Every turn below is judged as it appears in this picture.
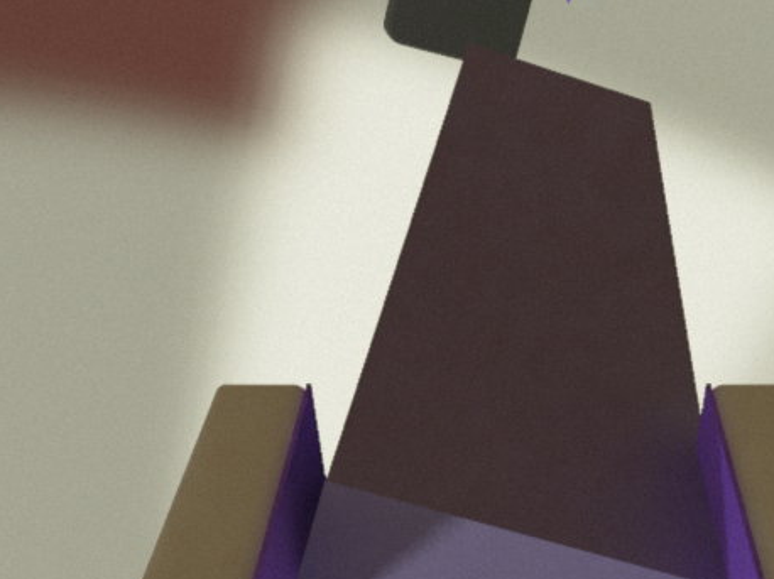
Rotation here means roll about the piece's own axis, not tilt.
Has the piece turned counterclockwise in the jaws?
no
